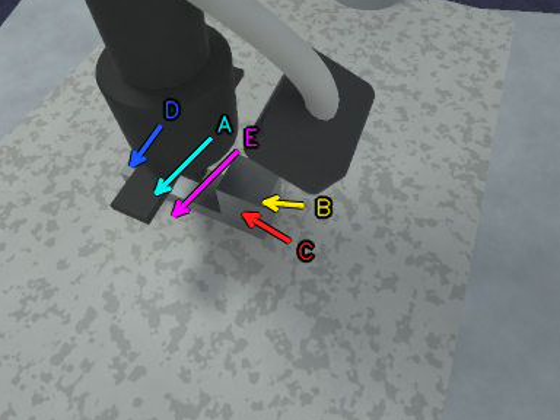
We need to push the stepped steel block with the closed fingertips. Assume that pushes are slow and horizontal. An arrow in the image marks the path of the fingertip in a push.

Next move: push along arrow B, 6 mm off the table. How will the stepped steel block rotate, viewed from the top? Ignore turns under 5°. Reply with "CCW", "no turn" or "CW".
no turn
